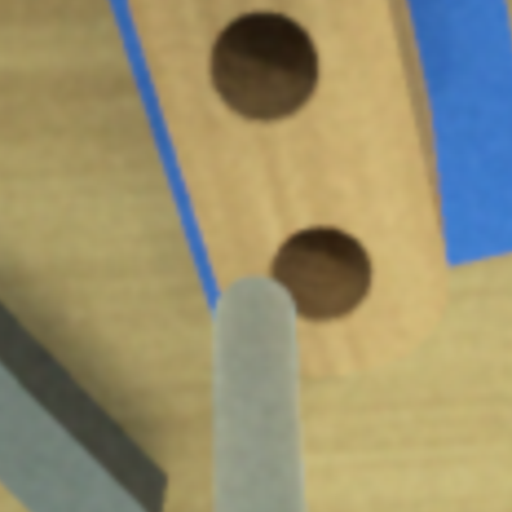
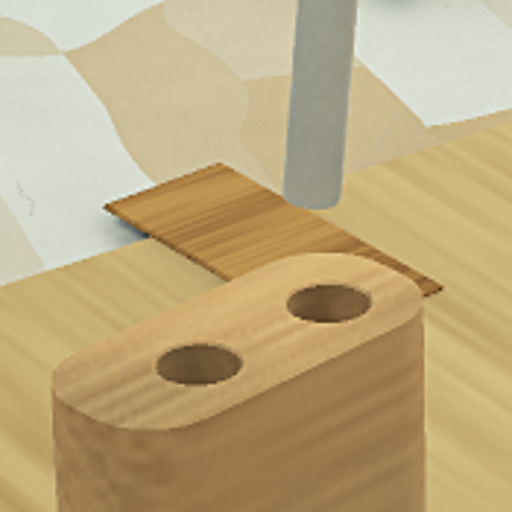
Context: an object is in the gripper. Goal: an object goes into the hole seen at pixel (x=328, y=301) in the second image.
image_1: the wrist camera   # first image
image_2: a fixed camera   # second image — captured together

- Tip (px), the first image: [255, 306]
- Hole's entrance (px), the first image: [321, 275]
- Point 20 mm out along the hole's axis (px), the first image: [317, 355]
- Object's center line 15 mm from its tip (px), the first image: [257, 395]
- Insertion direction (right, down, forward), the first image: [0.03, -0.59, 0.80]
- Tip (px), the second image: [311, 200]
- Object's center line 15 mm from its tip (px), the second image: [319, 96]
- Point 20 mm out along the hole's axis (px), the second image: [325, 174]
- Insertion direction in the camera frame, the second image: [0.04, 0.91, 0.42]
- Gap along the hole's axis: 20.4 mm
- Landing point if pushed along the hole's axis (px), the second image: [314, 331]
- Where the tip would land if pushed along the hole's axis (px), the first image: [264, 227]
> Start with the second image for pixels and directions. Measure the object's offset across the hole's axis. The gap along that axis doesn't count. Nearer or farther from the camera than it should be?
nearer
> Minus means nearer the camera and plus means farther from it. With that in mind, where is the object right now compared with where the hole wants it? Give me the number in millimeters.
-8.5 mm
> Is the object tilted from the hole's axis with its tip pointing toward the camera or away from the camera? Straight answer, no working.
Toward
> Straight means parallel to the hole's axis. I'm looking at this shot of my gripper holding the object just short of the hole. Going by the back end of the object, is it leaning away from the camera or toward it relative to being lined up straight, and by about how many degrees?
Away from the camera, 7°
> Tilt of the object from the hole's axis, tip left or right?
Left
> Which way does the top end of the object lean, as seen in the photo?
Right
